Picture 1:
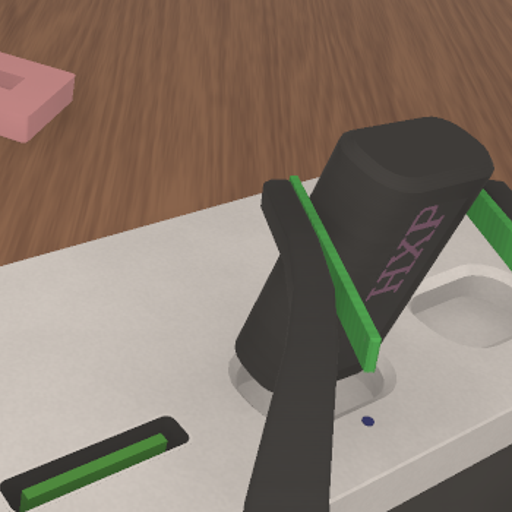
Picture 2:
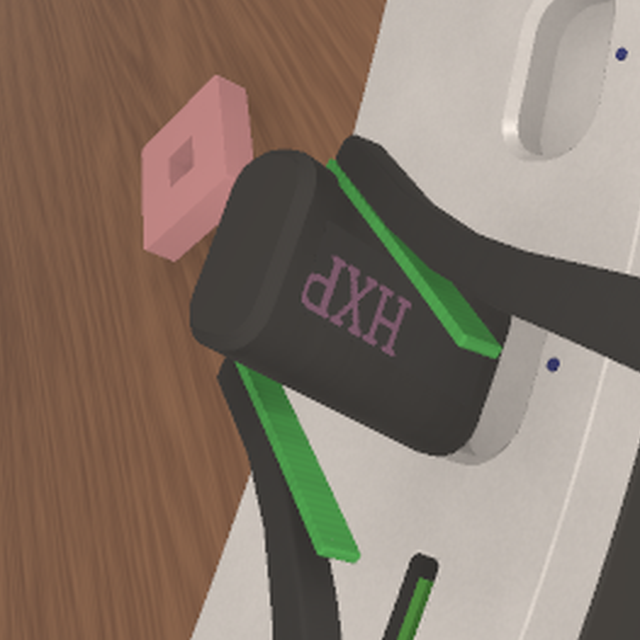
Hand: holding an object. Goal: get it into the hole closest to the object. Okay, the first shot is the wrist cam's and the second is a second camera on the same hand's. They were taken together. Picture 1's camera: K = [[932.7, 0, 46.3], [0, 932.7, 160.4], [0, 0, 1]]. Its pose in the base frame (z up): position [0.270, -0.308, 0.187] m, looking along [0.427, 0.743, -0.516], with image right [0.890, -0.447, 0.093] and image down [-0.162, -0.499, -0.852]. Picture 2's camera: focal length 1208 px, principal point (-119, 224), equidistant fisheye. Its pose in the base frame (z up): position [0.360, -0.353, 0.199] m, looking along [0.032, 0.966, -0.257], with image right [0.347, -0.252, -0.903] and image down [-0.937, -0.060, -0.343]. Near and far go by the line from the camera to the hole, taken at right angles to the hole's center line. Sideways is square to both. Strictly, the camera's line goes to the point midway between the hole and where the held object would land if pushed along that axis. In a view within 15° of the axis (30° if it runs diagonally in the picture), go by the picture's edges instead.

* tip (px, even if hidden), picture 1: (298, 357)
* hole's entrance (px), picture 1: (312, 371)
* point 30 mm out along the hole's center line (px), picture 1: (357, 234)
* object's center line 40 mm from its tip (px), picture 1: (401, 182)
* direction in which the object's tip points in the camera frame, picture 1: [-0.22, 0.78, 0.59]
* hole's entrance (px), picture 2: (489, 356)
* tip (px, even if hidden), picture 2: (460, 371)
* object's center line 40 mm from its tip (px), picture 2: (282, 265)
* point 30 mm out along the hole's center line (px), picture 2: (339, 290)
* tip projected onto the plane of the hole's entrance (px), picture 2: (477, 378)
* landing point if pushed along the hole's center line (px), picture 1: (294, 372)
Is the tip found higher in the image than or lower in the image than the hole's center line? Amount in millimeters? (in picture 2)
lower, 3.5 mm
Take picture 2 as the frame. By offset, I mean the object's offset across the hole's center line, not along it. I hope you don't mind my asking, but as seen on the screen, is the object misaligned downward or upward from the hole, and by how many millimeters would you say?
Downward, 3.5 mm
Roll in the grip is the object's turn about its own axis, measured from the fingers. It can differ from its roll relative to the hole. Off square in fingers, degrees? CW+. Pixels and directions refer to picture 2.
-28.9°
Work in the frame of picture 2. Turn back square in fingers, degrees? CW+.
+28.9°
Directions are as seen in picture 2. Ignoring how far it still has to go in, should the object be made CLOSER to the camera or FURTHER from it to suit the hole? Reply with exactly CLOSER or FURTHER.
CLOSER
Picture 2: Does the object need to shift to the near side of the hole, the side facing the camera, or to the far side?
near
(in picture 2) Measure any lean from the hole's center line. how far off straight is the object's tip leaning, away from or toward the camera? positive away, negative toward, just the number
+8.1°
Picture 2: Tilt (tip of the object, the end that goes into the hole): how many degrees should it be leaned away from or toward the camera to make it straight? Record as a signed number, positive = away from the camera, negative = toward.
-8.1°
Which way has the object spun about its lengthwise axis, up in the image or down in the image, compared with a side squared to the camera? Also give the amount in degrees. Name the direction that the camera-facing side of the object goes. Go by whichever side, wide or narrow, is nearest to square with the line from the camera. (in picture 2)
up, 15.0°
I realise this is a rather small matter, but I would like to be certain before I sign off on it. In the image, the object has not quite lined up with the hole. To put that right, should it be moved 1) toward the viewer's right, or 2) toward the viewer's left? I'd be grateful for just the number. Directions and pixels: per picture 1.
1
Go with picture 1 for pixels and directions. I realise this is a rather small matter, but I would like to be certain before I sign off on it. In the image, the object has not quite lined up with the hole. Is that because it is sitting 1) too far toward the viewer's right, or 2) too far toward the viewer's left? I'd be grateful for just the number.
2
